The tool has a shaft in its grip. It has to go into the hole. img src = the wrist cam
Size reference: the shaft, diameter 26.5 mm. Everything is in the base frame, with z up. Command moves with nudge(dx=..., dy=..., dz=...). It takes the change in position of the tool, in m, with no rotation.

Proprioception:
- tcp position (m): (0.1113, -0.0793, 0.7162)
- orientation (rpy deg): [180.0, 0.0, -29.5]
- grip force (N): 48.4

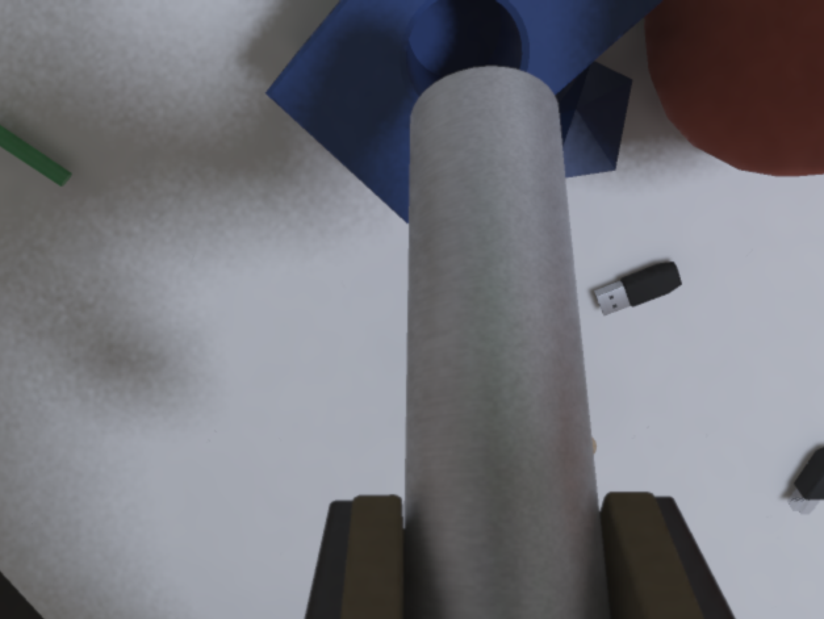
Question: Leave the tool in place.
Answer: nudge(dx=0.0000, dy=0.0000, dz=0.0000)
